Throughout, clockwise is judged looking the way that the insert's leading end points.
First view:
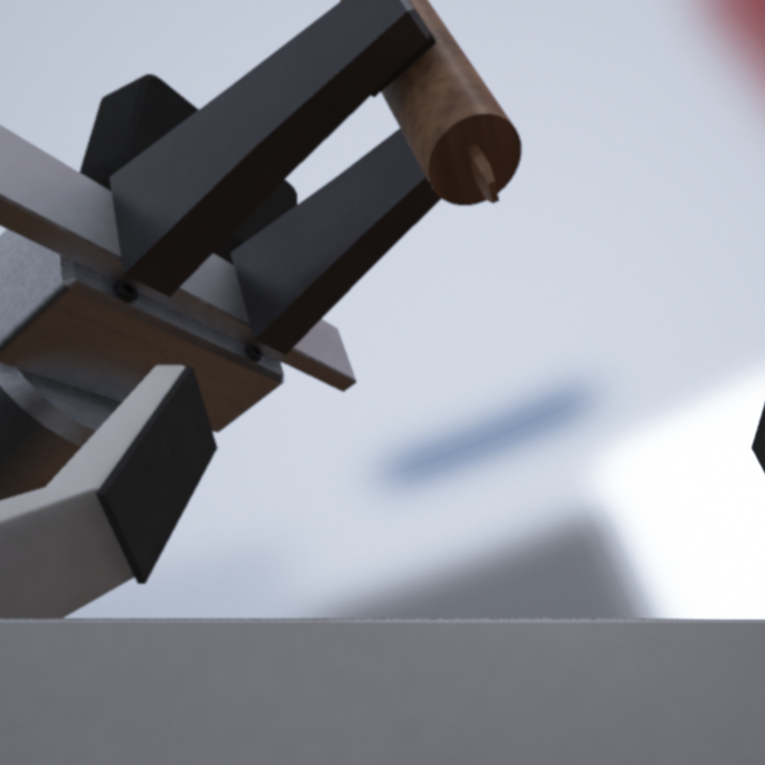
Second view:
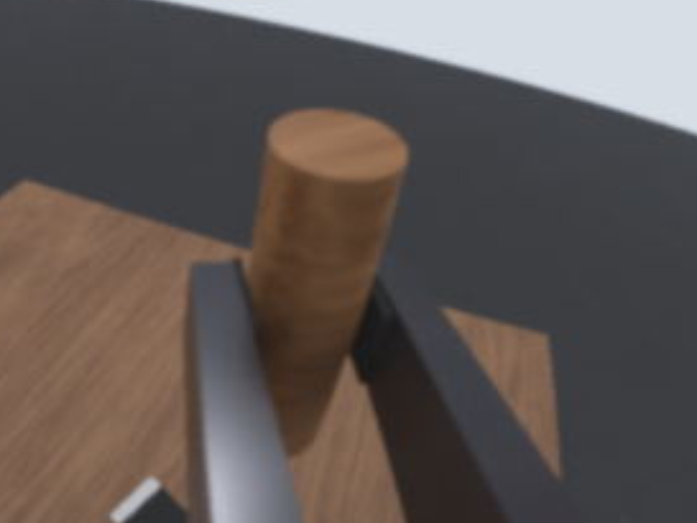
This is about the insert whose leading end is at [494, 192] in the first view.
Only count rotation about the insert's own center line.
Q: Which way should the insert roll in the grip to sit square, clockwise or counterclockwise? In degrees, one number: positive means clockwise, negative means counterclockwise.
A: +19.5
